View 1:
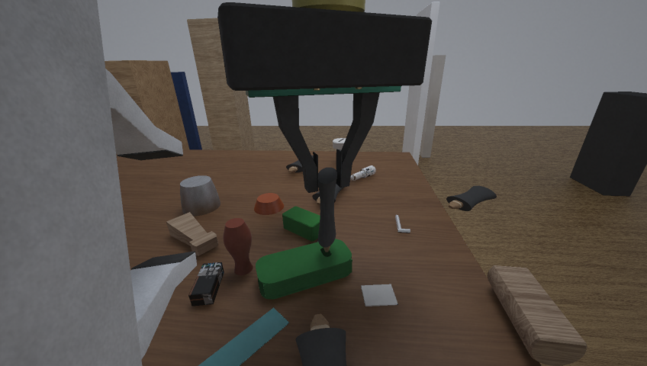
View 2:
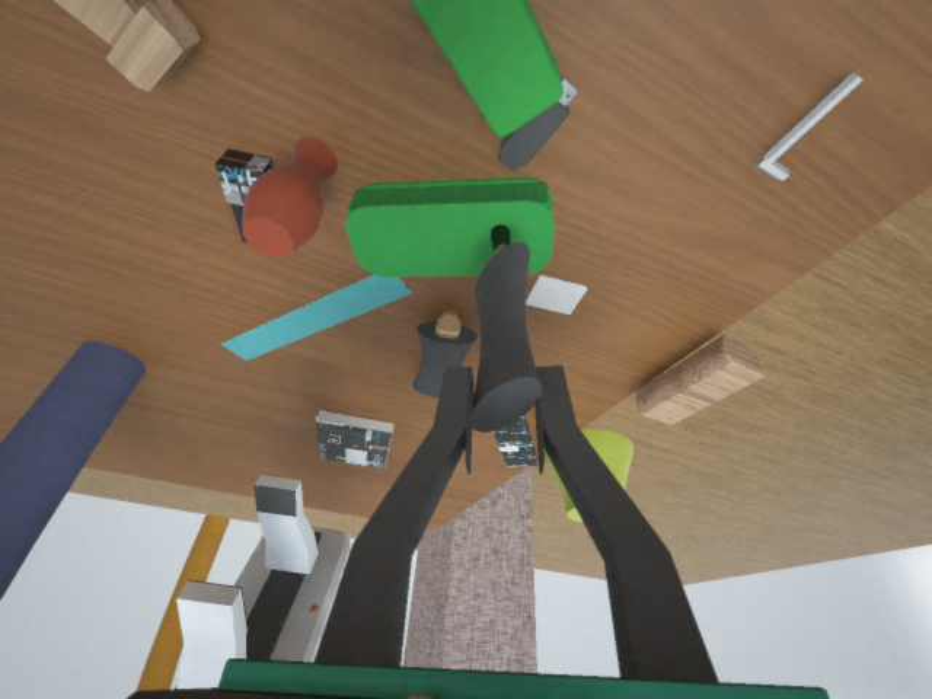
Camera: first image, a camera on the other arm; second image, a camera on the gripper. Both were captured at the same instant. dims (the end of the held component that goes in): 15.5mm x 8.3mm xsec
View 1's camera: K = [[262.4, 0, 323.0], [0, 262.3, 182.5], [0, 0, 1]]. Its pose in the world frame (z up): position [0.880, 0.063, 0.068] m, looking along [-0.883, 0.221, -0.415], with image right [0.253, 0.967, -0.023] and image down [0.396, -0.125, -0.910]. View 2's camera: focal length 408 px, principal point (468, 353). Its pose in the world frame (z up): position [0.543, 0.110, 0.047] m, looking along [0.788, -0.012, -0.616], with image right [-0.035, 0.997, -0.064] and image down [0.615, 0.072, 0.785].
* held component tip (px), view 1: (326, 250)
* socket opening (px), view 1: (325, 251)
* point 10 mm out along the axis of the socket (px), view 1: (325, 244)
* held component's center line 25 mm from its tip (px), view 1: (327, 230)
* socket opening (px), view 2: (500, 239)
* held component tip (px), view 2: (500, 249)
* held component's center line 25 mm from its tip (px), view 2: (501, 285)
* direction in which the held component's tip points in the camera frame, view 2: [0.04, -0.79, 0.62]
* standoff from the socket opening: 4.4 mm
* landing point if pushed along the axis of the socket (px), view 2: (501, 244)
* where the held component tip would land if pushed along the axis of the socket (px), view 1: (327, 253)
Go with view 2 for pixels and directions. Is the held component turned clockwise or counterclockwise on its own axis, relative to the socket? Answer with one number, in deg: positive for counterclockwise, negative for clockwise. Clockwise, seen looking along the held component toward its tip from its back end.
-28
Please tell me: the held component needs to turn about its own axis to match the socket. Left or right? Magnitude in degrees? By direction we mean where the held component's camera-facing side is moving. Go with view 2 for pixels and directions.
28 deg left
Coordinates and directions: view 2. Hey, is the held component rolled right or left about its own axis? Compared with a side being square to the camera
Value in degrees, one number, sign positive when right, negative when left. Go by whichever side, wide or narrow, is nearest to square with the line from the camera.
28
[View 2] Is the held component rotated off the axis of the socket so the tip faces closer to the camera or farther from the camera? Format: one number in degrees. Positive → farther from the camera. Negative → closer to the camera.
0
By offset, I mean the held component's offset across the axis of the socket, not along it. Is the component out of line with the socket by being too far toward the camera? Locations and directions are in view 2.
No
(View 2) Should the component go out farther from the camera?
No
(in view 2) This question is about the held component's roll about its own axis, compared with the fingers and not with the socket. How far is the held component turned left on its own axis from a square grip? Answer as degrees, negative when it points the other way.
-28
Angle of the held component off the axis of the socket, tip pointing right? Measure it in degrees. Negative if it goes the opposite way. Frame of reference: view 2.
-1
